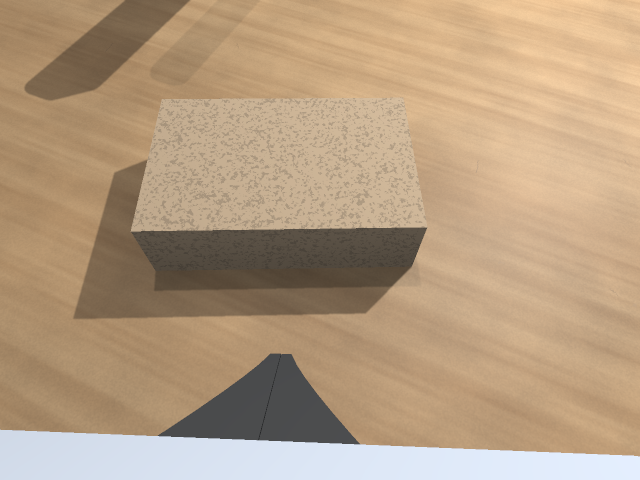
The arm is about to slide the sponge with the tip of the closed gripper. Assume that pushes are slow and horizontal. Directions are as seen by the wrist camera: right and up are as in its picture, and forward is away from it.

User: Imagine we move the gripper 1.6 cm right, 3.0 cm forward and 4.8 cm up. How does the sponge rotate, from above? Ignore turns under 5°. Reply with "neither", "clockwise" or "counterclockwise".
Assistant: counterclockwise

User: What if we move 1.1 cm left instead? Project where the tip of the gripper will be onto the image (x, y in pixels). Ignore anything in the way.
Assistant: [248, 371]

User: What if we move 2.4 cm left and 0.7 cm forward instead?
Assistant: [215, 365]
